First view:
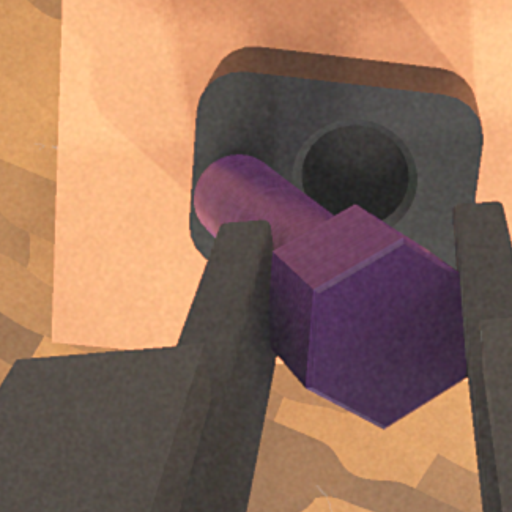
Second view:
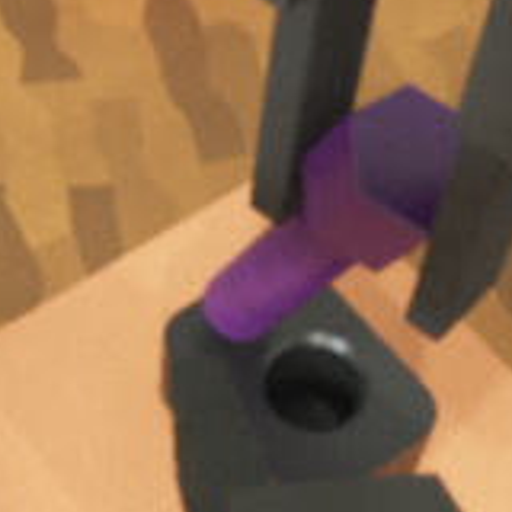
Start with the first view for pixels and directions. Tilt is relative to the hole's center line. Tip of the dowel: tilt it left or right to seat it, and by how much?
Right by 20°

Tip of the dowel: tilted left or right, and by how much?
Left by 20°

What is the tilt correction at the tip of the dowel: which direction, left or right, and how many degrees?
Right, 20°

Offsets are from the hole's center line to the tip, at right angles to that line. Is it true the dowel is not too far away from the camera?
No

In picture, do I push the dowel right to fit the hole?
Yes

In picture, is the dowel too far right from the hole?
No

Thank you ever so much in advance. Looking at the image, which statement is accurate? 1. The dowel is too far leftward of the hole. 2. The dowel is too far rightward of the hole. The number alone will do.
1

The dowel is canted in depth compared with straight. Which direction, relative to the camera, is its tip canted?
Away from the camera

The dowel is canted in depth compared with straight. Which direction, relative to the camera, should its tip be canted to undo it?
Toward the camera
